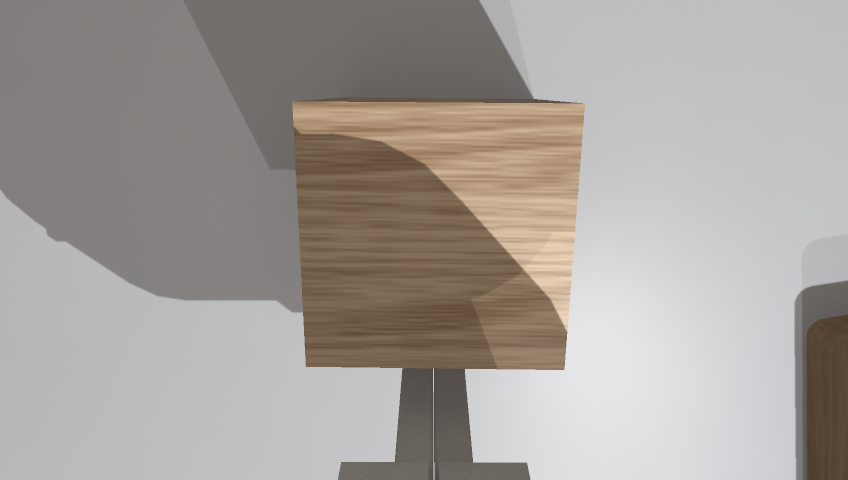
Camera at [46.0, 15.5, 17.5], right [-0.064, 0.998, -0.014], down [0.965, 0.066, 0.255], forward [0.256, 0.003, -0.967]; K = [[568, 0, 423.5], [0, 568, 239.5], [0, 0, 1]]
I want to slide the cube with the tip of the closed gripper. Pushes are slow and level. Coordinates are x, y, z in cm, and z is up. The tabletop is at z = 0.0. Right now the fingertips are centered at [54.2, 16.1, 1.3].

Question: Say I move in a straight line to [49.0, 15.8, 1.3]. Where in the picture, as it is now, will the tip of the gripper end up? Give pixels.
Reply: [435, 197]

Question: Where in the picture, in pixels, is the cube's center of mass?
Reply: [435, 214]

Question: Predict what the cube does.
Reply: It slides along with almost no turn.
